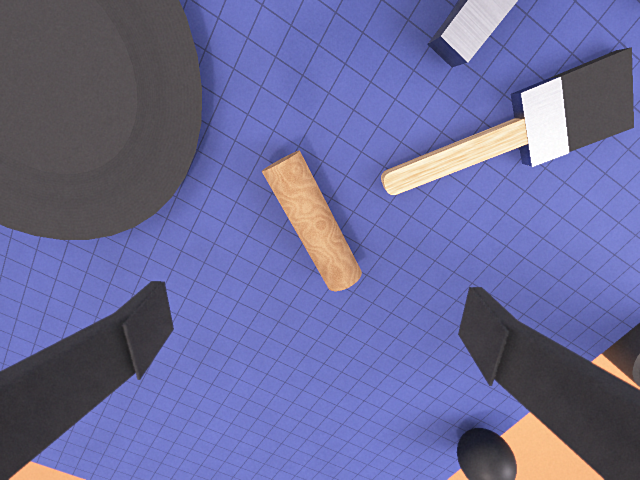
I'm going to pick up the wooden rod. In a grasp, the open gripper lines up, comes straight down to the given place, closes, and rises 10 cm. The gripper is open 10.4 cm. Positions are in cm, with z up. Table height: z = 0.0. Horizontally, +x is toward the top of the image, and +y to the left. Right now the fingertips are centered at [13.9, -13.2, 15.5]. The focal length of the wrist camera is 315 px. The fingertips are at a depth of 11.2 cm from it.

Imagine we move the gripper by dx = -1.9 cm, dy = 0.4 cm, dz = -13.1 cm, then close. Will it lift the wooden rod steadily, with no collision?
No.

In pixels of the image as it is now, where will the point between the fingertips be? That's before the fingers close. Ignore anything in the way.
[314, 228]

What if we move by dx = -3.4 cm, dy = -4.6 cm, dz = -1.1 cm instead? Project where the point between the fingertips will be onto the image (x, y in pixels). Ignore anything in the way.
[424, 359]

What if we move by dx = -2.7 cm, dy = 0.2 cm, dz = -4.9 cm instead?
[313, 297]
